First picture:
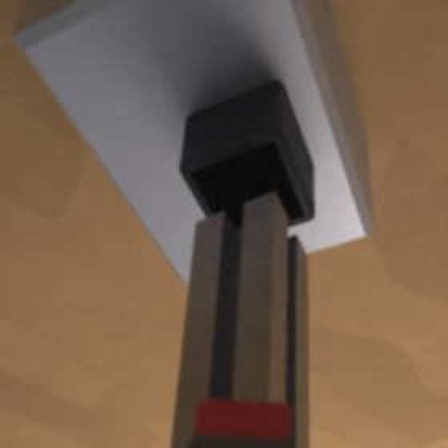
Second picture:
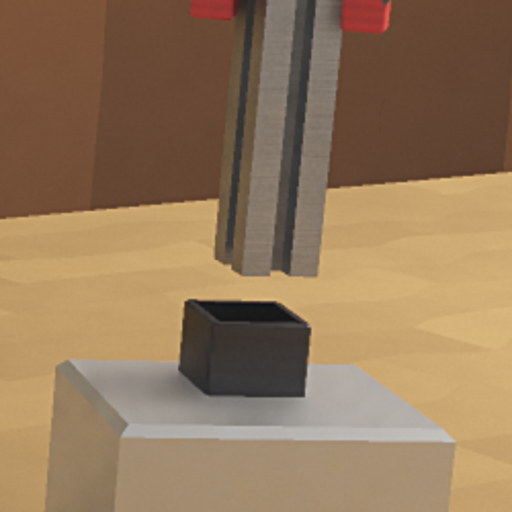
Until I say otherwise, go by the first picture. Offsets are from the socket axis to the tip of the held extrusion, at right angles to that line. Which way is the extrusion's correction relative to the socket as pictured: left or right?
Left
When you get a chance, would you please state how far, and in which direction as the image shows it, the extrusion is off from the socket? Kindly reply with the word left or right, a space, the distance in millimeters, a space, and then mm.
right 1.2 mm
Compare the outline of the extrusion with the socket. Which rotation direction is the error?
Counterclockwise
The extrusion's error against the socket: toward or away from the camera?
Away
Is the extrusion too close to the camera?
No.
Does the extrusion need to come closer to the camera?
Yes.
